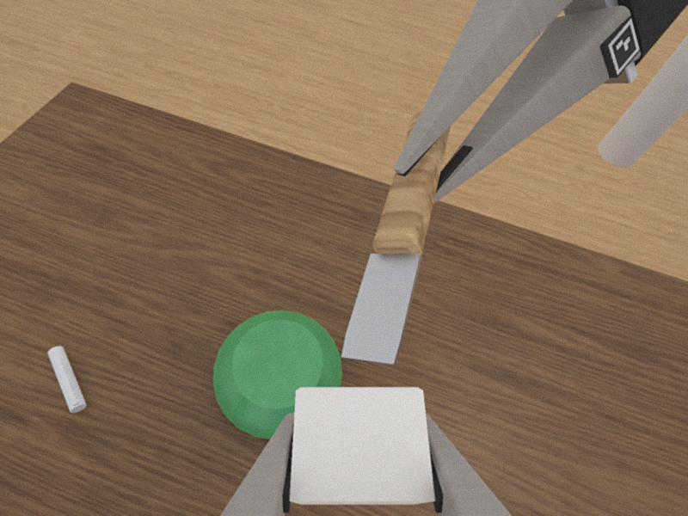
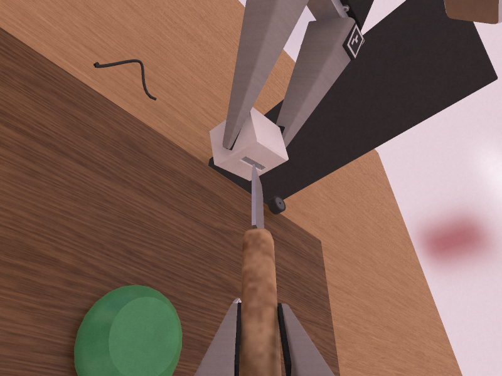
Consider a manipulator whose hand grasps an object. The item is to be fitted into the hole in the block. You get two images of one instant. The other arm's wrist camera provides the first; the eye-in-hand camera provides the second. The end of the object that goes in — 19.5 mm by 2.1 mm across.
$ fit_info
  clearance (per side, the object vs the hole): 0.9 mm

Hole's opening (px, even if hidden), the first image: (351, 401)
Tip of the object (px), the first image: (367, 361)
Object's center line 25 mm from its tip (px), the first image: (385, 293)
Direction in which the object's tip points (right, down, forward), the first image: [-0.29, 0.81, -0.51]
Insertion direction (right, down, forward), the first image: [0.00, 0.84, -0.54]
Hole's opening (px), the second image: (253, 164)
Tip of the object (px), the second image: (257, 174)
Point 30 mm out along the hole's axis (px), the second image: (263, 207)
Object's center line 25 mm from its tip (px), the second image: (257, 209)
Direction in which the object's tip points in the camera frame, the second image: [0.01, -0.75, 0.66]
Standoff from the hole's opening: 11.4 mm
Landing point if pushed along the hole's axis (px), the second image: (253, 159)
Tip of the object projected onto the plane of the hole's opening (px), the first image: (368, 398)
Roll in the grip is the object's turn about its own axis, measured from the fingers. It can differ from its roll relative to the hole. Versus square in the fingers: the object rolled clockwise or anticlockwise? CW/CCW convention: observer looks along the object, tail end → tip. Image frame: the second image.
Anticlockwise
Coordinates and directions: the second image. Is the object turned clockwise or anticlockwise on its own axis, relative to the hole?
Clockwise
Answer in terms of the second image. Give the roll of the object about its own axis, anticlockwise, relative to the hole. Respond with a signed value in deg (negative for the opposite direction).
-25
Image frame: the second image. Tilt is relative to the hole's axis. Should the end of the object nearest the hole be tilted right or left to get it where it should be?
left
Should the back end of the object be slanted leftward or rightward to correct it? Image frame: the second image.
It should be slanted rightward.
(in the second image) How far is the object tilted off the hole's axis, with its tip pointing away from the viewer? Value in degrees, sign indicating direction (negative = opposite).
15
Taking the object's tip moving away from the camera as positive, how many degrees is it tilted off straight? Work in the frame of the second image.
15°
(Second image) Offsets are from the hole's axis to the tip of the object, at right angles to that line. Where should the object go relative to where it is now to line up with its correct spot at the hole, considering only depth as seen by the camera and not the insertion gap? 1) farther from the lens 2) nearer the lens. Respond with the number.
1
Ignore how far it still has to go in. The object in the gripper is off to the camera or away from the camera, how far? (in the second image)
To the camera, 6.2 mm.
